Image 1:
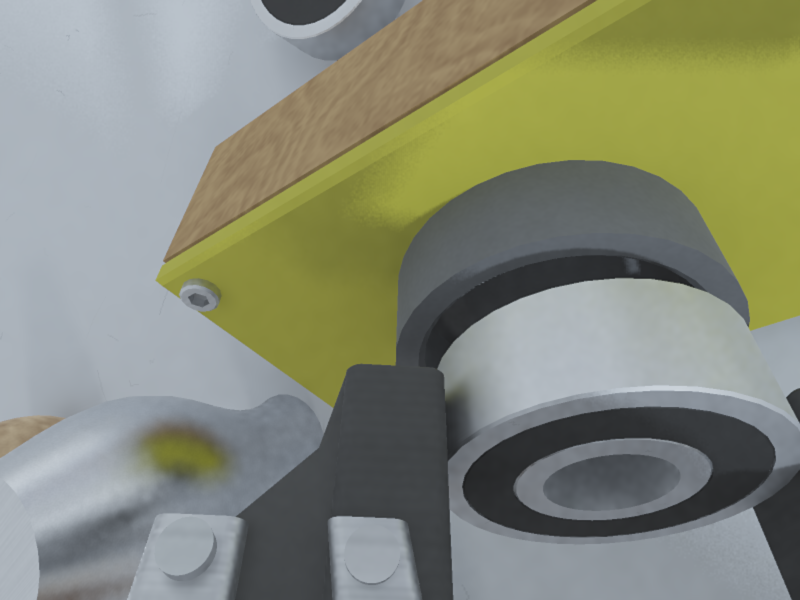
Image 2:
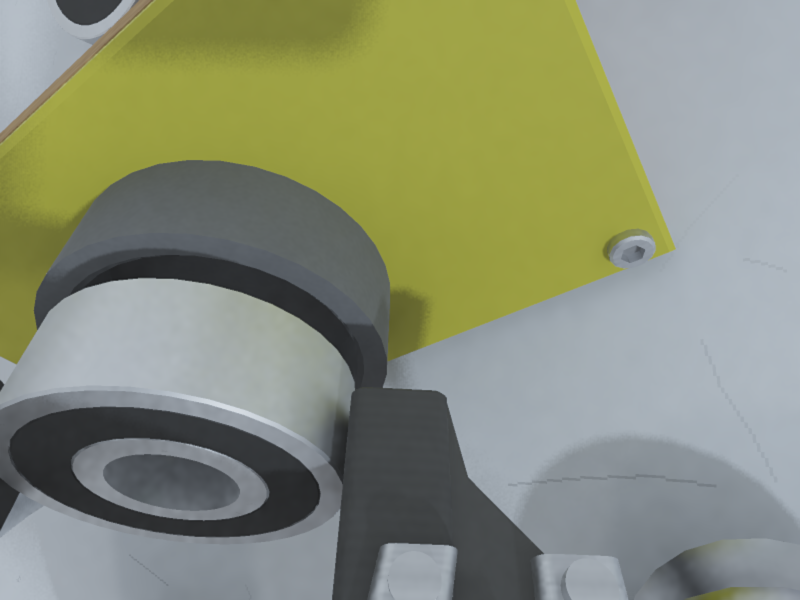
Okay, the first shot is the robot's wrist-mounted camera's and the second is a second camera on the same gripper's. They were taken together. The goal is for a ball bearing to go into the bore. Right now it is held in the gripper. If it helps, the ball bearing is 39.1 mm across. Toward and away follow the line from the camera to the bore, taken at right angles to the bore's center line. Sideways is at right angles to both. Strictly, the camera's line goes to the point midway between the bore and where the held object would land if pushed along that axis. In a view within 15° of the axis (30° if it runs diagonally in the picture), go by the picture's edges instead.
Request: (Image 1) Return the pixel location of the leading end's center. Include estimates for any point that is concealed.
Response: (585, 384)
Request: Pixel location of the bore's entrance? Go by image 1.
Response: (563, 361)
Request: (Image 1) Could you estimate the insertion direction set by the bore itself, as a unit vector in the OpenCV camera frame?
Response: [0.02, -0.74, 0.68]
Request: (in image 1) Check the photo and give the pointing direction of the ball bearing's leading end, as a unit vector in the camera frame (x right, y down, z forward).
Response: [0.02, -0.74, 0.68]
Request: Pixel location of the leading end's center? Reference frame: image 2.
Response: (204, 384)
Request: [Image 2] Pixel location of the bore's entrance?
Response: (219, 361)
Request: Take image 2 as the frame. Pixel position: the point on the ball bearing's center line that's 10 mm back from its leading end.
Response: (182, 456)
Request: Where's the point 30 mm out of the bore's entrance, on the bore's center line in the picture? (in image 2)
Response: (150, 590)
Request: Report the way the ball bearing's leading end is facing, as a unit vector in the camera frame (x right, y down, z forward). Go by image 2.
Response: [0.02, -0.74, 0.68]
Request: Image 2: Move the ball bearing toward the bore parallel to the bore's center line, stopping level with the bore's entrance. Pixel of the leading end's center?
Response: (217, 343)
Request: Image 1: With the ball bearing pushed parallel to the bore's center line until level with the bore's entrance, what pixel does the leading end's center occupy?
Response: (574, 343)
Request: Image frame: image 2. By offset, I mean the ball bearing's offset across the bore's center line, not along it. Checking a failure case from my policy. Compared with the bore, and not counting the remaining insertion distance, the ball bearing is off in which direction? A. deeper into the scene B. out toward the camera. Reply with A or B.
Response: B
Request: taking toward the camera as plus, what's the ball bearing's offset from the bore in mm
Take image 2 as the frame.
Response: +4.1 mm
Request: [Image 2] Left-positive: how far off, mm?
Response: 1.0 mm
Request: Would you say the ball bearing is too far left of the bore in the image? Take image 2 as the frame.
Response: Yes
